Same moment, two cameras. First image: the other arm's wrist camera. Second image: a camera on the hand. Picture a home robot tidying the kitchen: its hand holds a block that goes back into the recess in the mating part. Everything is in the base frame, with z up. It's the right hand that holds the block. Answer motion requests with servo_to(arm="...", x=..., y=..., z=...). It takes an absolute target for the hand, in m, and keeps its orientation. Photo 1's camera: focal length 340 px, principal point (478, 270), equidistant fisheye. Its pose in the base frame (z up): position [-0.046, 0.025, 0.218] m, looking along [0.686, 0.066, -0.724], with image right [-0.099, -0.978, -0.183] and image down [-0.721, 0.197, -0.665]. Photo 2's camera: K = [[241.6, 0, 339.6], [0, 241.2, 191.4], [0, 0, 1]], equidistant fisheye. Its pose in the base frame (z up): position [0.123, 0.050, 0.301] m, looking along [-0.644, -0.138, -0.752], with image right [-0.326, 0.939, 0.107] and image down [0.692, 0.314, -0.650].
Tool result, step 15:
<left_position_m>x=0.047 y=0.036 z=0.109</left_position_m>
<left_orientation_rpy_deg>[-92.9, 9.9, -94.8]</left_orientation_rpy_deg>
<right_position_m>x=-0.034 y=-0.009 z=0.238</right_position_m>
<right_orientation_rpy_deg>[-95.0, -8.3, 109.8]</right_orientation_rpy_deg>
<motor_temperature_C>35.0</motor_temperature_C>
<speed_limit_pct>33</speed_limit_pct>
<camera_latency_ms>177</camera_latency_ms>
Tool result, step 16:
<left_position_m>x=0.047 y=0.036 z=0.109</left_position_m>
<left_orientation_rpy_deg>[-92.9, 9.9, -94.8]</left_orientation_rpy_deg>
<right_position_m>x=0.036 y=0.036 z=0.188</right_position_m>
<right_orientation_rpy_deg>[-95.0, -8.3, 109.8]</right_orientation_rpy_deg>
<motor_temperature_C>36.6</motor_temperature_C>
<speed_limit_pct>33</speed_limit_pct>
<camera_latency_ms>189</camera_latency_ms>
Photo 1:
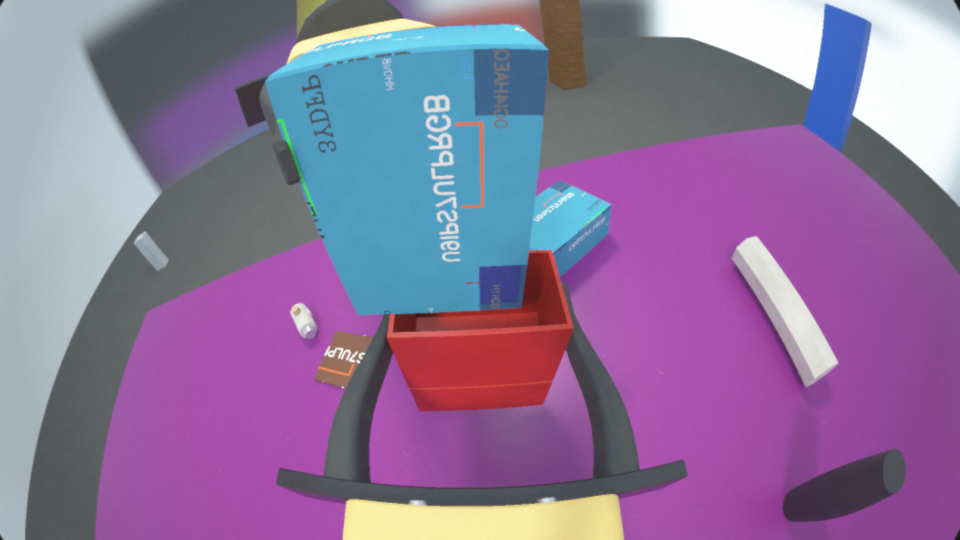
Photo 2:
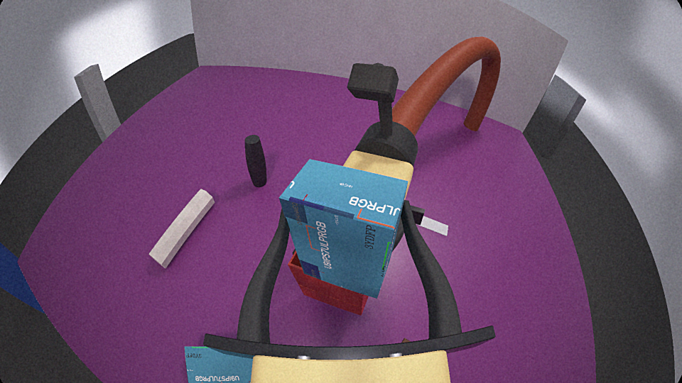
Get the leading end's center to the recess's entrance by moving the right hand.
servo_to(arm="right", x=0.029, y=0.022, z=0.185)

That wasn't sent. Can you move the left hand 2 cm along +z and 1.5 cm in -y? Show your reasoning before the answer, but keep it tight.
Now at x=0.047 y=0.036 z=0.109
Move by x=0.000 y=-0.015 z=0.020
x: 0.047 + 0.000 = 0.047
y: 0.036 - 0.015 = 0.021
z: 0.109 + 0.020 = 0.129
Answer: servo_to(arm="left", x=0.047, y=0.021, z=0.129)
